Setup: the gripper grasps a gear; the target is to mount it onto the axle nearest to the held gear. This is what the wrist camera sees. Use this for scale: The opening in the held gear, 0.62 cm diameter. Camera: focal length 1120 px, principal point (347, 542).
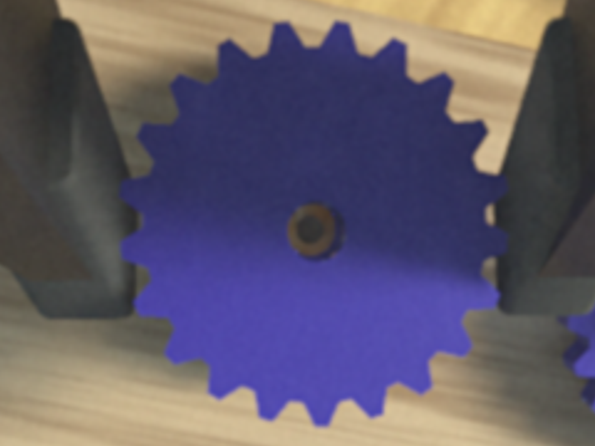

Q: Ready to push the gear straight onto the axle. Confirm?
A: Not yet. Swing the gear's rear end 2 degrees left and 4 degrees down in the image, pivoting on its leading end. Then push it straight on.
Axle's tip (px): (309, 229)
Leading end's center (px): (313, 233)
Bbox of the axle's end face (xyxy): [295, 215, 323, 244]
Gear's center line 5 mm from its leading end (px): (315, 232)
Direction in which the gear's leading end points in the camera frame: [-0.07, -0.24, 0.97]
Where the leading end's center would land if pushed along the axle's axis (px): (313, 232)
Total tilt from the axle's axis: 5 degrees
